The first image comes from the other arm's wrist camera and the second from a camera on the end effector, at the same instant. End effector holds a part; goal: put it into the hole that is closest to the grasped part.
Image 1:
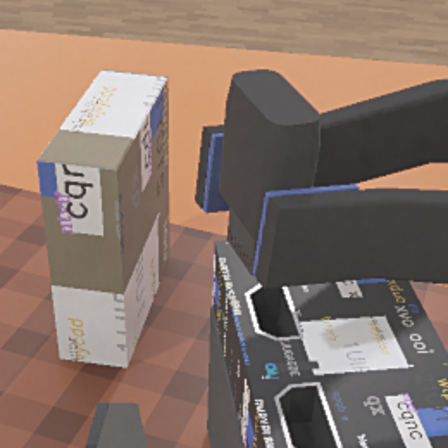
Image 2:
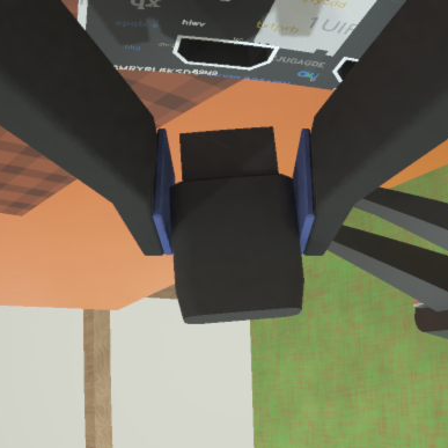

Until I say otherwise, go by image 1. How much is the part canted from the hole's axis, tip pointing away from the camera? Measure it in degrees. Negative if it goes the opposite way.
2
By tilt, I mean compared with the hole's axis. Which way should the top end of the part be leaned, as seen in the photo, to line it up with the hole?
Left
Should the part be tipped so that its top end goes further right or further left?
left
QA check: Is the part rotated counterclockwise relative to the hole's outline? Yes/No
Yes
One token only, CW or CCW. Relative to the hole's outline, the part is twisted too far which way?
CCW
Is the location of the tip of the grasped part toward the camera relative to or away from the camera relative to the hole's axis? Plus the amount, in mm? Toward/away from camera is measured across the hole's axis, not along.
3 mm toward
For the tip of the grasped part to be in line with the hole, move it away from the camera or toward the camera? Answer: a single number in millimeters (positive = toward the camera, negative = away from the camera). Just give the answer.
-3
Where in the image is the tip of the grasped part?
(255, 254)
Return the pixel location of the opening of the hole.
(272, 310)
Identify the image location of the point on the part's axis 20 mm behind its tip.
(264, 180)
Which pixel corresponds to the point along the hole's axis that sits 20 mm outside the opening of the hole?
(278, 243)
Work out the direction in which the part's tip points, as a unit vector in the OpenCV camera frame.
[-0.09, 0.75, 0.65]
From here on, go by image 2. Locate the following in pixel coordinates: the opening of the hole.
(223, 53)
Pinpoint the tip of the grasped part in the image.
(226, 137)
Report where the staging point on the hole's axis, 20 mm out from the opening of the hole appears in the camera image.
(226, 132)
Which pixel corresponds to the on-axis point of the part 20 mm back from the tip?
(234, 223)
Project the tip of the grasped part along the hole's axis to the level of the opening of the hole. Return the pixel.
(224, 67)
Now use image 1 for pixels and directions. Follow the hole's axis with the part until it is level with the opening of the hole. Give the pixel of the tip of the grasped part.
(251, 316)
